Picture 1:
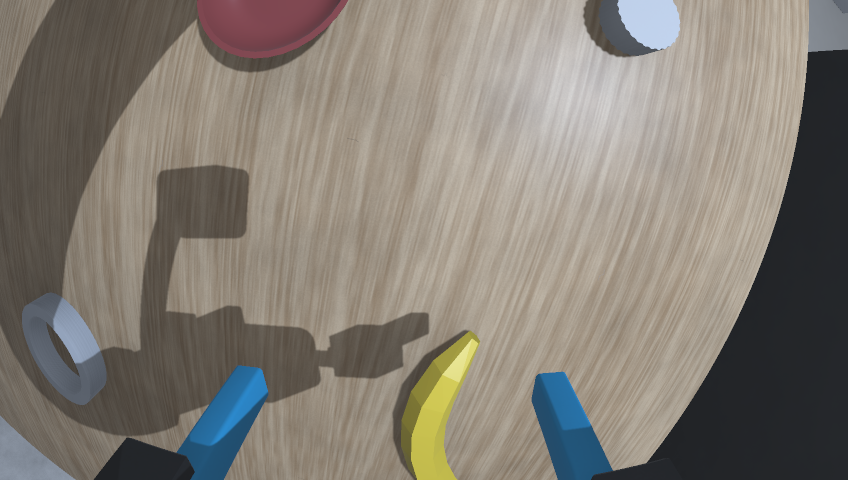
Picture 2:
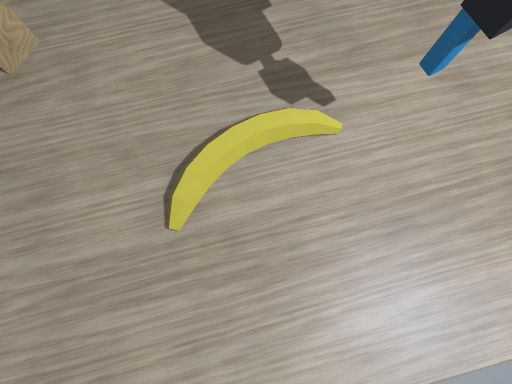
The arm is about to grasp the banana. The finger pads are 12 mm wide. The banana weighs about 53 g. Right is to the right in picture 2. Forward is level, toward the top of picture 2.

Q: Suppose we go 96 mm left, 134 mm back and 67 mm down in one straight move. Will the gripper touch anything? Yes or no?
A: Yes
